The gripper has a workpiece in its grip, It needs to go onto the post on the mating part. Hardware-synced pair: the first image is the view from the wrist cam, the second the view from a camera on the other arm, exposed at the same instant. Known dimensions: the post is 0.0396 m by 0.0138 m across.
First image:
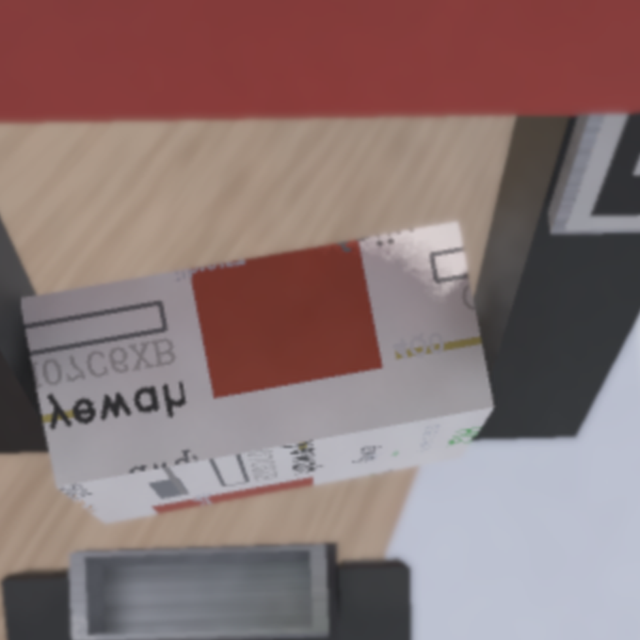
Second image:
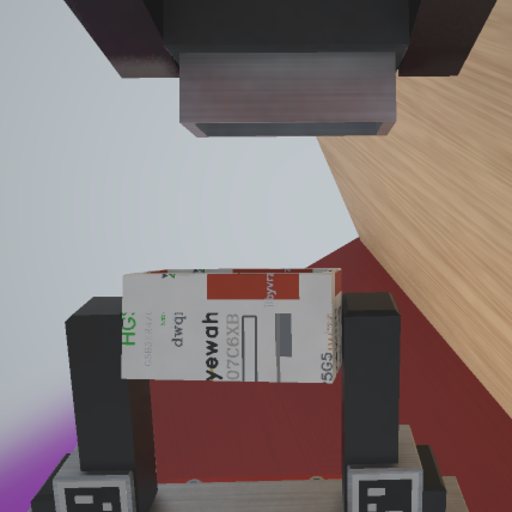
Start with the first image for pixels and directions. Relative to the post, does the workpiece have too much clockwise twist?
No.
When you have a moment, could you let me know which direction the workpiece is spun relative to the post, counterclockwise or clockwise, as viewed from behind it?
Counterclockwise
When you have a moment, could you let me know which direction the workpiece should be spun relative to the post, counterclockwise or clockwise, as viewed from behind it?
Clockwise
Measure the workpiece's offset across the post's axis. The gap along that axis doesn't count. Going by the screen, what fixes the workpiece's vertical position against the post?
Bring it lower
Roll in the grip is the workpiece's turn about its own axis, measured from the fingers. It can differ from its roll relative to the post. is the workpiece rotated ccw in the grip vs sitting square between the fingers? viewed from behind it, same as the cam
yes
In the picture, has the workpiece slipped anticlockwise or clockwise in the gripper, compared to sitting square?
anticlockwise
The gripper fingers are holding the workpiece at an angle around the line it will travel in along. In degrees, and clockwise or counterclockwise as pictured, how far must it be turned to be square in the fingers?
9 degrees, clockwise
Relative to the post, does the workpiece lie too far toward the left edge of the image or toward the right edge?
It lies too far toward the right edge.
